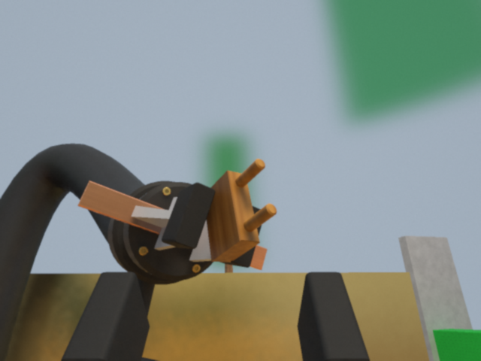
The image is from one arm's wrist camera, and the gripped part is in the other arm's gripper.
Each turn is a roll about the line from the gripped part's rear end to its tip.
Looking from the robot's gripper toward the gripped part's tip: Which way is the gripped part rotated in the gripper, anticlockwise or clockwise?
clockwise
